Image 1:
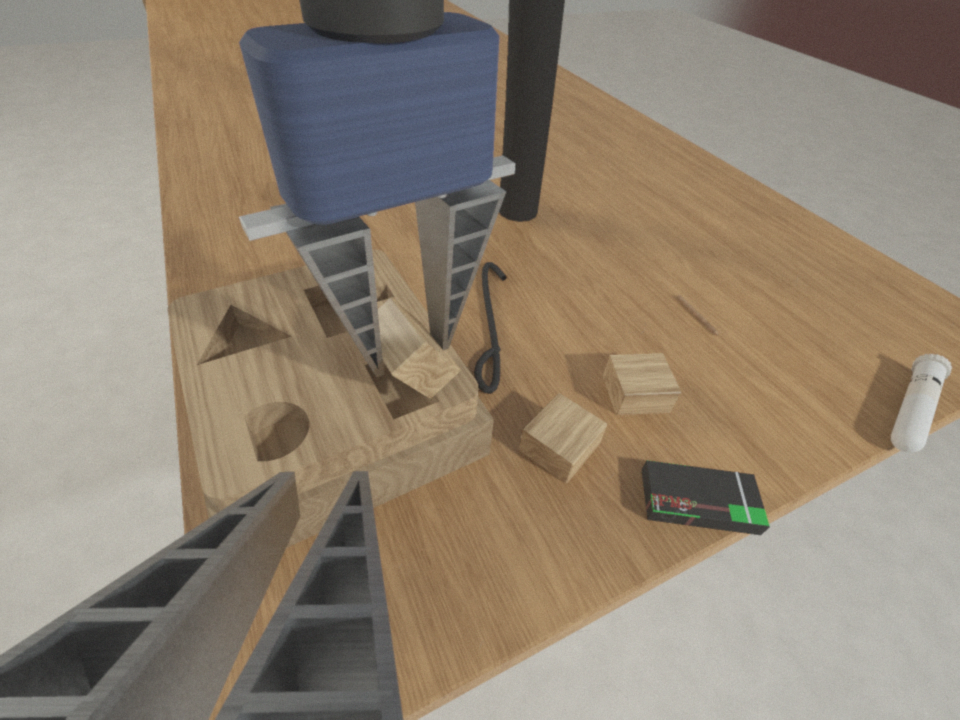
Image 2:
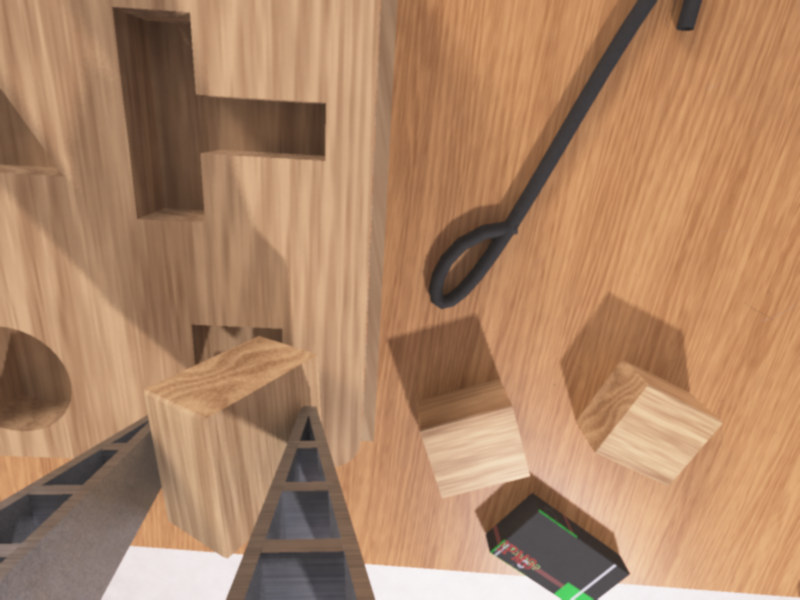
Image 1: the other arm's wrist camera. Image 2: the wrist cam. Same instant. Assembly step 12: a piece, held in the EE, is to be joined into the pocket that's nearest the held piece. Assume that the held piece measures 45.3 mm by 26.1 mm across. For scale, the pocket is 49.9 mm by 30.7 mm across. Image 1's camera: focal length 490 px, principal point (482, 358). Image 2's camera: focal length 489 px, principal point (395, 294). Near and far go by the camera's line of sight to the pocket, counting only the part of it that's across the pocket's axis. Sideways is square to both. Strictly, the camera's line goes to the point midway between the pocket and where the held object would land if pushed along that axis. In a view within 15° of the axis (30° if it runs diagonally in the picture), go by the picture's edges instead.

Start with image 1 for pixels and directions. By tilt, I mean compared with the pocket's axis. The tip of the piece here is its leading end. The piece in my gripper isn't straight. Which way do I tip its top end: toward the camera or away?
Away from the camera.

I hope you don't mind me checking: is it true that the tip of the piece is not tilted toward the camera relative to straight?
Yes

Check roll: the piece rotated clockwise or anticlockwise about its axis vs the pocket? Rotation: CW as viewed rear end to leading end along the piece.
anticlockwise

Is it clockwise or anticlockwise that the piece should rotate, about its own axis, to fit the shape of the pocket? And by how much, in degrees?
3 degrees clockwise

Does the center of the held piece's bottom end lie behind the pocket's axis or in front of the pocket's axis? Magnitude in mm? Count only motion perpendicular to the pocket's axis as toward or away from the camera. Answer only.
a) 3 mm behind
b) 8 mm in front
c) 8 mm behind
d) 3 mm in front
c

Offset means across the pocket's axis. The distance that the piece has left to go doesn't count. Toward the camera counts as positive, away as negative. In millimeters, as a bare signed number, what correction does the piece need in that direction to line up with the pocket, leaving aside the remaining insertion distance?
8

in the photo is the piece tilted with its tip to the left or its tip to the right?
right

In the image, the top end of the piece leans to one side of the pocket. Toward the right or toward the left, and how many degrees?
Toward the left, 30°
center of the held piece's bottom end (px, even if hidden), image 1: (429, 361)
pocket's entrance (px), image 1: (400, 382)
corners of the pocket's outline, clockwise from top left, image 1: (364, 365), (407, 350), (439, 401), (393, 419)
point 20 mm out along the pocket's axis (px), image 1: (398, 361)
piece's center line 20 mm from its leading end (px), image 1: (412, 349)
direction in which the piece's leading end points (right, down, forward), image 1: [0.42, 0.38, 0.82]
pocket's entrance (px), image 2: (240, 390)
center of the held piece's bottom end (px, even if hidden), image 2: (293, 403)
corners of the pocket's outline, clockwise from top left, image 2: (191, 324), (282, 328), (284, 449), (202, 446)
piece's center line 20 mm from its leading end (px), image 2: (248, 433)
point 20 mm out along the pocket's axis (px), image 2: (223, 422)
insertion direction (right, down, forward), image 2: [-0.02, -0.34, 0.94]
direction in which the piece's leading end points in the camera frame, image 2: [0.53, -0.28, 0.80]
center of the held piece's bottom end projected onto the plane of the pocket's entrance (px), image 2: (297, 390)
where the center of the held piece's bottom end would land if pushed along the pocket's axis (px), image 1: (429, 371)
